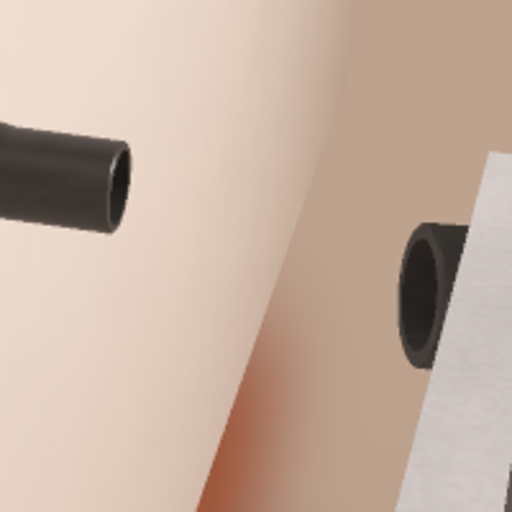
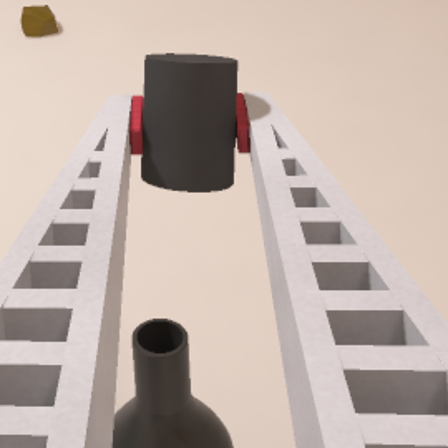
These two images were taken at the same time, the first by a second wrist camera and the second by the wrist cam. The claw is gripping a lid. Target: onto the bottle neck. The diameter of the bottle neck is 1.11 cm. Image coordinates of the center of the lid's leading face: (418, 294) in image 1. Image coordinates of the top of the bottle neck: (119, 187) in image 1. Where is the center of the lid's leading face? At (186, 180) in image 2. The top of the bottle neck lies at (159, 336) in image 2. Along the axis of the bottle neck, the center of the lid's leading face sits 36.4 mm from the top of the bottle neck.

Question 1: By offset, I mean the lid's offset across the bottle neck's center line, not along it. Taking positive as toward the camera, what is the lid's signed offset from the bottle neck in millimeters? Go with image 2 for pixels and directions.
+3.6 mm
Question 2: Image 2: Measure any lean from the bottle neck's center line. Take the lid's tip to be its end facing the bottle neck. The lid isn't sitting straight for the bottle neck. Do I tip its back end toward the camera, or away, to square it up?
Toward
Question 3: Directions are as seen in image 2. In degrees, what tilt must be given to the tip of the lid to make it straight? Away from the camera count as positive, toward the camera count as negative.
+18°
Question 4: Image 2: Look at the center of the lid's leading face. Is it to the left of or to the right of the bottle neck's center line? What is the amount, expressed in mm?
6.5 mm right
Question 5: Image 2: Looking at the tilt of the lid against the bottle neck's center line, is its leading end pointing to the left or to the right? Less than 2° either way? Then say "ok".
Left
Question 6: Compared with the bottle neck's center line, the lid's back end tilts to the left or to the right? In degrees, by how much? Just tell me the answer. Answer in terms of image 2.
5° right
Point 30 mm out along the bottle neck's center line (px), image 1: (372, 222)
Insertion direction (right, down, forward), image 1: [-0.99, -0.12, 0.09]
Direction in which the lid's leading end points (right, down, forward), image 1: [-0.97, -0.11, -0.22]
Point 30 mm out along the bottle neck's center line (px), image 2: (152, 201)
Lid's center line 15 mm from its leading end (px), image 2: (189, 97)
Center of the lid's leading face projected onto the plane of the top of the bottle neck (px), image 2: (194, 349)
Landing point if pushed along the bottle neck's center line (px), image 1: (109, 251)
